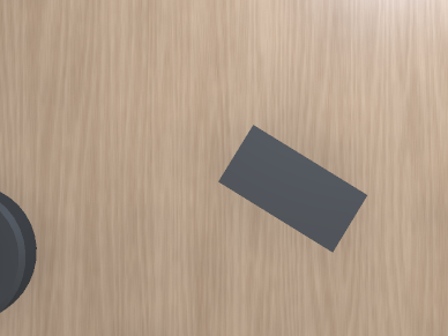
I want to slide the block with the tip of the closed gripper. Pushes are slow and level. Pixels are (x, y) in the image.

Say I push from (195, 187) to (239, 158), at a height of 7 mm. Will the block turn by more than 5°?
Yes
